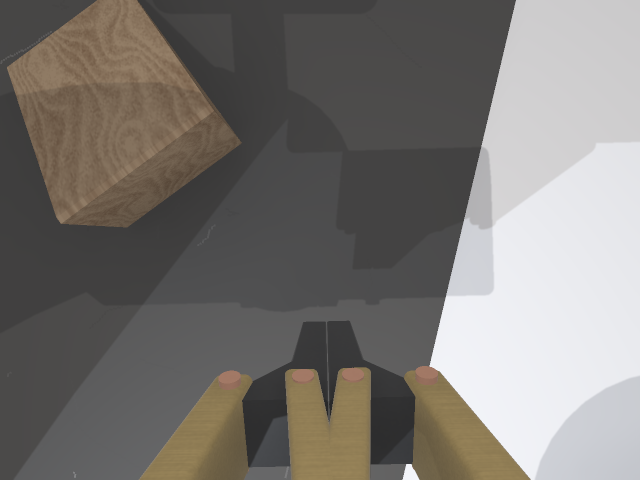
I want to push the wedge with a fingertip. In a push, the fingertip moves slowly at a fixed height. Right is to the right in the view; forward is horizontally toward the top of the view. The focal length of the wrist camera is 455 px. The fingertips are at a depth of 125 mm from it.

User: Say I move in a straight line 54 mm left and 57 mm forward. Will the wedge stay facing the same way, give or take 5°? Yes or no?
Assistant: Yes

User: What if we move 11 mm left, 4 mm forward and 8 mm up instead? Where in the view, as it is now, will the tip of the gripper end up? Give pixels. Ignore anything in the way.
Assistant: (282, 340)

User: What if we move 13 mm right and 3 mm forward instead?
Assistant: (376, 337)

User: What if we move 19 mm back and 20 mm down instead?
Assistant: (326, 392)

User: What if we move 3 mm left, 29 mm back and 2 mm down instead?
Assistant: (316, 451)
